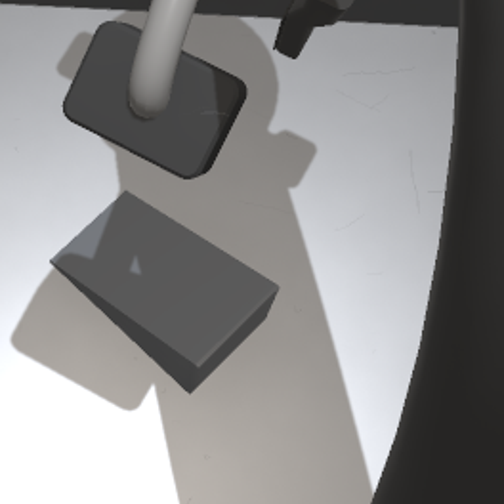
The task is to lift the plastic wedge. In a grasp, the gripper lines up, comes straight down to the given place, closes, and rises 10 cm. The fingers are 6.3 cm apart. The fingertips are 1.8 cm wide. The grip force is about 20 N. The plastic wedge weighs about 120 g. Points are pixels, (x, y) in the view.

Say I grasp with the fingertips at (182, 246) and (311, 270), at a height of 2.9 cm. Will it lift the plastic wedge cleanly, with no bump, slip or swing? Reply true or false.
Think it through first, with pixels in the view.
Way in: clear.
The fingers overlap it by 1.0 cm from their tips.
They meet a corner or a slope.
That's too steep for friction to hold.
Answer: false
